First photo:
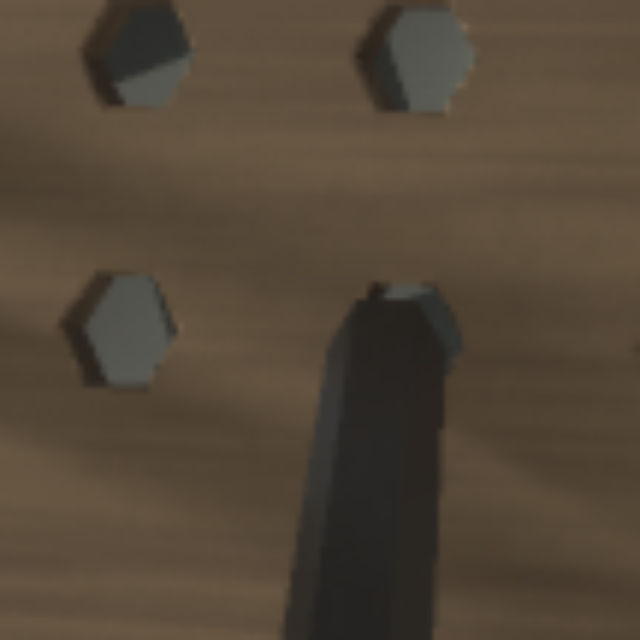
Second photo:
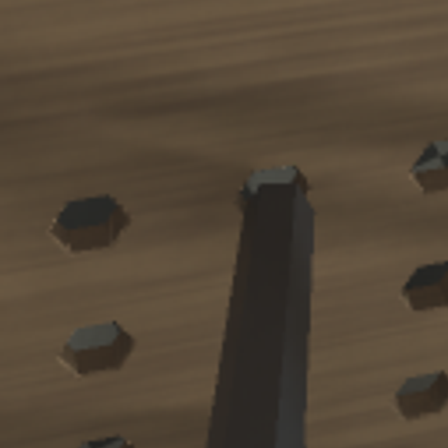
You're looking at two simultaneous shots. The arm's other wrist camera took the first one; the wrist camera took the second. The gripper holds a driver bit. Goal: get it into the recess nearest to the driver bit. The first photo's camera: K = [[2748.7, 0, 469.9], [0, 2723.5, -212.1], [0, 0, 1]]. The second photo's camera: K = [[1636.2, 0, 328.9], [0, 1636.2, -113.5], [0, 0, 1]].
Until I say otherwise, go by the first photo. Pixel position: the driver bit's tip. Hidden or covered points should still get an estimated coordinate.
(387, 345)

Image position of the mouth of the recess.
(400, 340)

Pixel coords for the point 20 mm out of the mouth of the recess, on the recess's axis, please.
(278, 334)

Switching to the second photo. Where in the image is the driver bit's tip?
(279, 210)

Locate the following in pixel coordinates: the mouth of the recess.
(273, 195)

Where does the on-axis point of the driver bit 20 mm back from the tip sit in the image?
(270, 298)

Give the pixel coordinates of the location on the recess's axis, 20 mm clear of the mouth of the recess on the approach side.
(329, 348)

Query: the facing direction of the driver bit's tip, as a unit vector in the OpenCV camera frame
[0.01, -0.17, 0.98]

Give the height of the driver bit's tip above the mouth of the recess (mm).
2.5

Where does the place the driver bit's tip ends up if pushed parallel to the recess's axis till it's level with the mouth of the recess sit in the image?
(273, 193)

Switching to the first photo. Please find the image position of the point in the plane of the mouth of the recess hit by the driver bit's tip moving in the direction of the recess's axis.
(400, 346)

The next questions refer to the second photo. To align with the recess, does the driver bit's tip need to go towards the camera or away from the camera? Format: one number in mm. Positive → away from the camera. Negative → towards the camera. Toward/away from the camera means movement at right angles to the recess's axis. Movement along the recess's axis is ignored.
0.3

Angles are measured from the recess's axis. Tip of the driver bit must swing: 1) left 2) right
1

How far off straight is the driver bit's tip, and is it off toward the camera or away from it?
26°, away from the camera

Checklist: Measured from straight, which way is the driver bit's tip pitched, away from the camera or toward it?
The tip is pitched 26° away from the camera.

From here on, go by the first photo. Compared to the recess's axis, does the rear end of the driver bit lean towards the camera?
yes

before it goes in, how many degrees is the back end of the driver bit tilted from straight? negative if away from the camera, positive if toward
+17°
